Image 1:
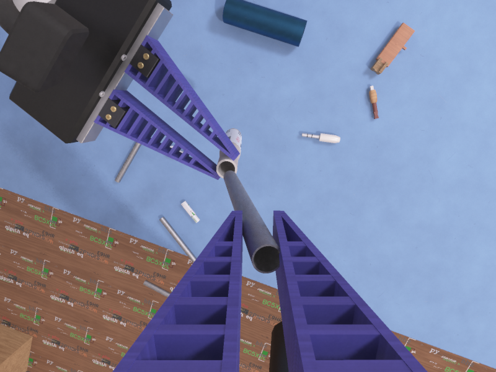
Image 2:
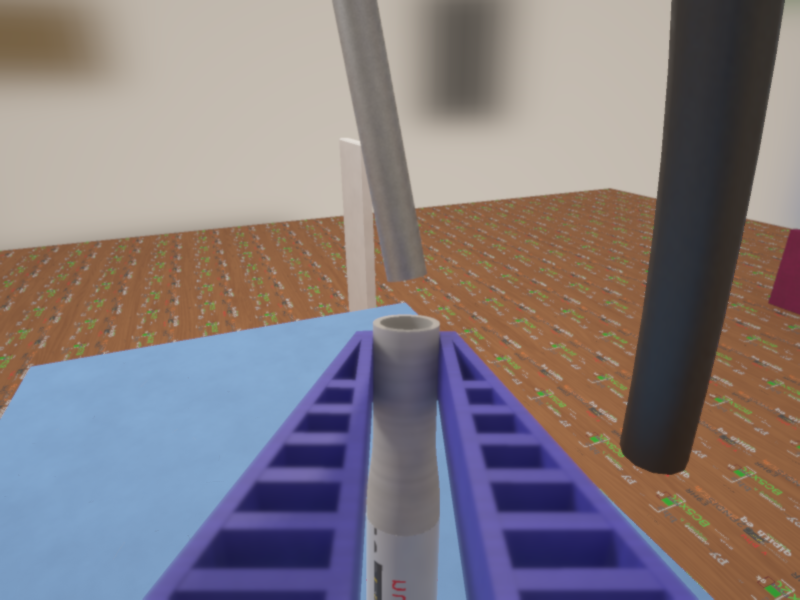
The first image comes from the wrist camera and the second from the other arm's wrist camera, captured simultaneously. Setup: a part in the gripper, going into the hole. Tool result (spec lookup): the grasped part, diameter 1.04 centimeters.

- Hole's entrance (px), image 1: (226, 169)
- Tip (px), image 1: (230, 177)
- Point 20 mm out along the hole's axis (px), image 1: (225, 177)
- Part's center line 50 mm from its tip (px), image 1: (237, 192)
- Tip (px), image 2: (407, 276)
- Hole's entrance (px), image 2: (406, 322)
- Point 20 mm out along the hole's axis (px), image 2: (407, 243)
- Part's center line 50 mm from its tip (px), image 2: (368, 72)
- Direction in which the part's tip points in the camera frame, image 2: [0.19, 0.96, 0.19]
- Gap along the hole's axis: 11 mm
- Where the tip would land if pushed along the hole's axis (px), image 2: (406, 318)
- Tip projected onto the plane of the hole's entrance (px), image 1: (230, 172)
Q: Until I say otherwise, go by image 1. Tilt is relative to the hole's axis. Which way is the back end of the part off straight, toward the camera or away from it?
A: Toward the camera, by 10°.
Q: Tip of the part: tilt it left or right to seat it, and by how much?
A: Right by 6°
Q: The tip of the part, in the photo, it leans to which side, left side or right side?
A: left
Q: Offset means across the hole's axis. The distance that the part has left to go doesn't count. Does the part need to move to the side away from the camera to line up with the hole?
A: No
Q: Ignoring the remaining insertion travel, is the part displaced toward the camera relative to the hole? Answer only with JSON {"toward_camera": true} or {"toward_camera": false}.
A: {"toward_camera": false}
